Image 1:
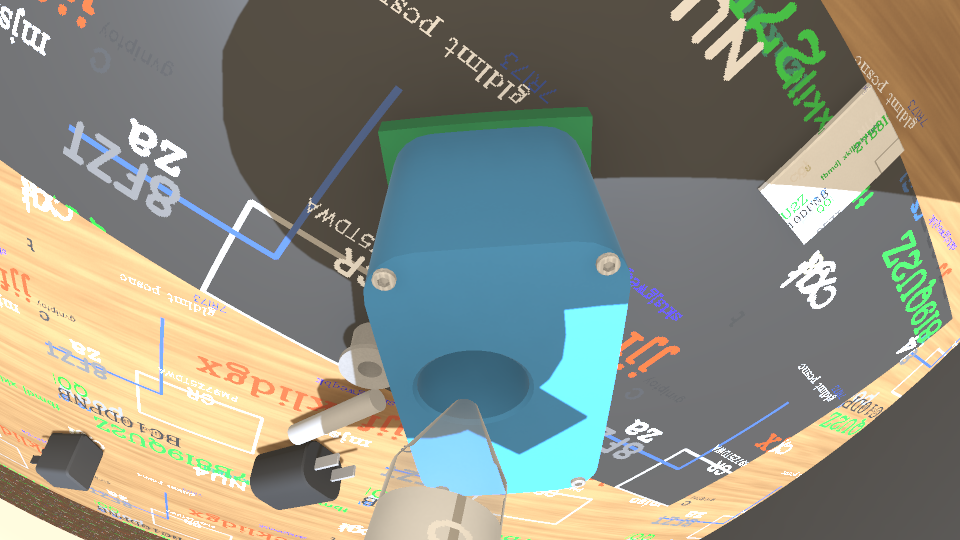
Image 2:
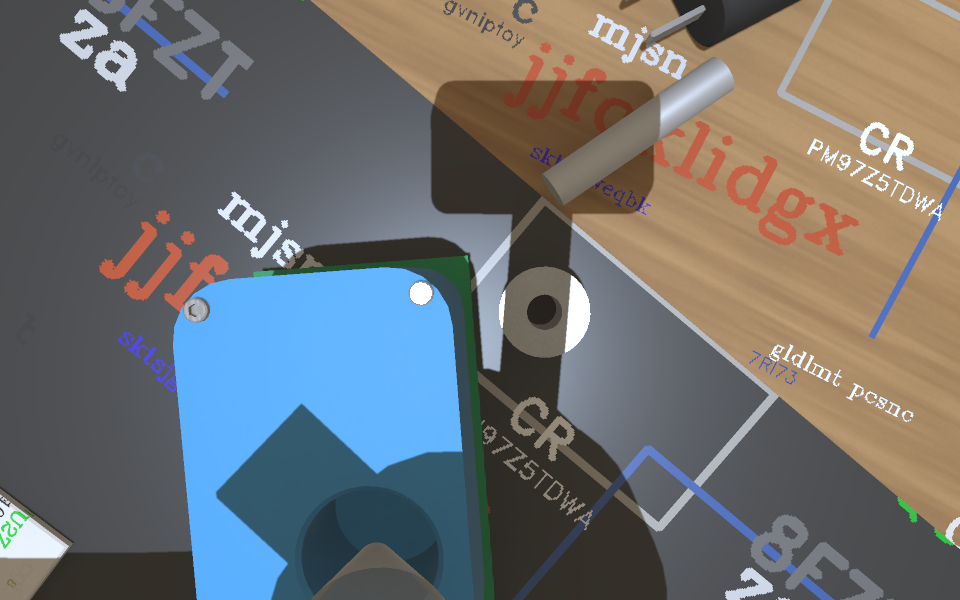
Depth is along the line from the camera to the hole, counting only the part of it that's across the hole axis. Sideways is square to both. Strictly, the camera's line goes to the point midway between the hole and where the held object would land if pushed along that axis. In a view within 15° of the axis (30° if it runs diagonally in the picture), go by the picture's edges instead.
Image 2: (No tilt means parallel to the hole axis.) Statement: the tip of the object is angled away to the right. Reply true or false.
false
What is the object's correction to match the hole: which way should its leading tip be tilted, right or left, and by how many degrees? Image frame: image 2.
Right, 12 degrees
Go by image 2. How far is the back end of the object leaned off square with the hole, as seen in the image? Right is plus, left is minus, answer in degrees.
12°
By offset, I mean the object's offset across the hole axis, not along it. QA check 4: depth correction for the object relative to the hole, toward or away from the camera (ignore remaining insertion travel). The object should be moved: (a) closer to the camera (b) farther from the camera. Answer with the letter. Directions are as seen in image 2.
b
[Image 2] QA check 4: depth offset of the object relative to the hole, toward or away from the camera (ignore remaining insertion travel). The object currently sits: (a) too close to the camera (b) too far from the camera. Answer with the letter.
a
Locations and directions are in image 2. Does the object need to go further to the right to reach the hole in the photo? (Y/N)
N
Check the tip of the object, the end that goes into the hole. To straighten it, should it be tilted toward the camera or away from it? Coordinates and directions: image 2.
Away from it
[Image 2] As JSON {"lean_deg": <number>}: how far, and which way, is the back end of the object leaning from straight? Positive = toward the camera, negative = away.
{"lean_deg": -5}
